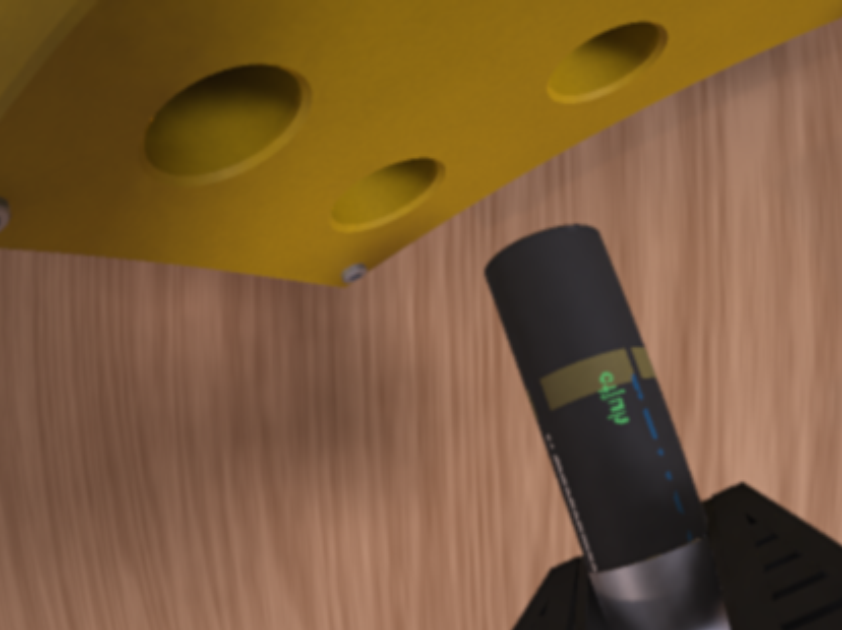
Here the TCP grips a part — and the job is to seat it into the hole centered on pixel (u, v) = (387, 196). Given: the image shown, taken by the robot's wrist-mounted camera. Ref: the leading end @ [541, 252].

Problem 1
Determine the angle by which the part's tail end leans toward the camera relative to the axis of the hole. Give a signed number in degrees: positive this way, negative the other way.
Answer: 5

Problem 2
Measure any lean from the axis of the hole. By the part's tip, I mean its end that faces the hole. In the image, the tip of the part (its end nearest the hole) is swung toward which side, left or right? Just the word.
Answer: right

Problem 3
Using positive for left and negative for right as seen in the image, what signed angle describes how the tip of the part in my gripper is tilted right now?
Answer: -7°

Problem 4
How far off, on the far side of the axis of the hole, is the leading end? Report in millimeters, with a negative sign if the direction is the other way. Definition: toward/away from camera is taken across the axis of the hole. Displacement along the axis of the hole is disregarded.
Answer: -6.9

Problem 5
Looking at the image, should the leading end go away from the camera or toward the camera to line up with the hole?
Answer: away
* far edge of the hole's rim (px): [401, 214]
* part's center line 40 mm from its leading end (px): [660, 582]
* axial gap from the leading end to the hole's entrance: 18.5 mm
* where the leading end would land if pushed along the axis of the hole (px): [471, 127]
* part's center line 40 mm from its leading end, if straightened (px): [696, 560]
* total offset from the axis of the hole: 15.2 mm
